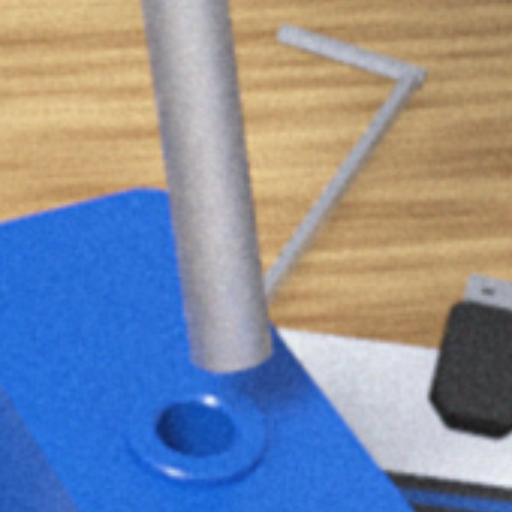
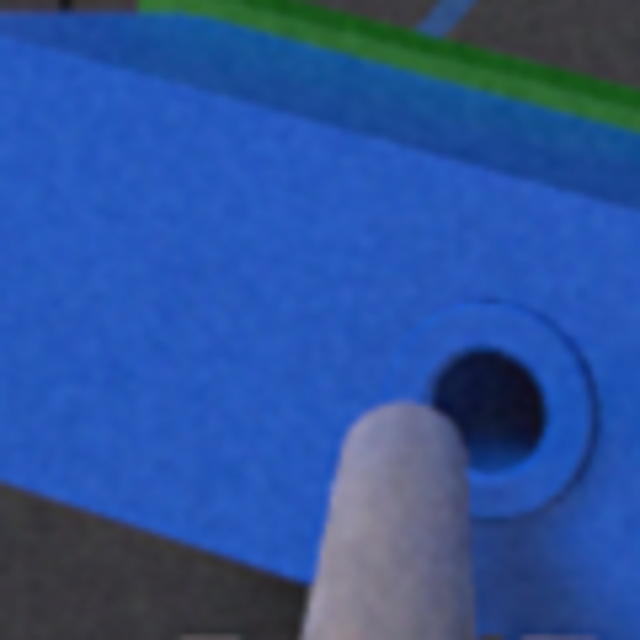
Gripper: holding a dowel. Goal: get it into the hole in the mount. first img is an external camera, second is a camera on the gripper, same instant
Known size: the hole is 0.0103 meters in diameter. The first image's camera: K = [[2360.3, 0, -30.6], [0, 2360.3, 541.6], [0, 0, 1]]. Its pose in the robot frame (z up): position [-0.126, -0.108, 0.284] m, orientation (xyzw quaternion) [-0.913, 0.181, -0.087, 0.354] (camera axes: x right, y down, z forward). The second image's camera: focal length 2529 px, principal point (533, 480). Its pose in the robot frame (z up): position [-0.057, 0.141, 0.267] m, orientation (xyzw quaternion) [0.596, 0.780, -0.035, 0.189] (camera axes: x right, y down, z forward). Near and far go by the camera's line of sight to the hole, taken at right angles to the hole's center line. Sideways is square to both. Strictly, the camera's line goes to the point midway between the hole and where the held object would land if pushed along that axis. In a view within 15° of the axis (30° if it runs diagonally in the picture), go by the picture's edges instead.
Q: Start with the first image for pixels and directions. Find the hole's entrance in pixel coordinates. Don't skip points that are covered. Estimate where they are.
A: (196, 425)
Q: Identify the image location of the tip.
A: (231, 353)
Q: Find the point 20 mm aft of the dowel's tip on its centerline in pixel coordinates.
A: (211, 203)
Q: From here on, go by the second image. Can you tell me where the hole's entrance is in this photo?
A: (485, 413)
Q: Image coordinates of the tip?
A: (403, 465)
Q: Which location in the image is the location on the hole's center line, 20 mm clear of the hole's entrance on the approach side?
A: (391, 452)
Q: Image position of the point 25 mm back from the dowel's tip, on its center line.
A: (398, 536)
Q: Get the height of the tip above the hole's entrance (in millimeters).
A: 12.8
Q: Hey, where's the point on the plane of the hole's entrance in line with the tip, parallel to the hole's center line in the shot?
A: (462, 440)
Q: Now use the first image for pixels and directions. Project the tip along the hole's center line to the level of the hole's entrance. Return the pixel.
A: (220, 427)
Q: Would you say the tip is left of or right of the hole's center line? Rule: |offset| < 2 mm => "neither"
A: Right
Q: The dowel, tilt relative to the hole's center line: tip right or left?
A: Right
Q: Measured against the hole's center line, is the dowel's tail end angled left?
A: Yes
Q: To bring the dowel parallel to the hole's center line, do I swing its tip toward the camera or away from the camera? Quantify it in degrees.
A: 16 deg away
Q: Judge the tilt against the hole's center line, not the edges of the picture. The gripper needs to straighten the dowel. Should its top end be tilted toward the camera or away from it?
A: toward
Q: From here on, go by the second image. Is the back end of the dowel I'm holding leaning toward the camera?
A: Yes.
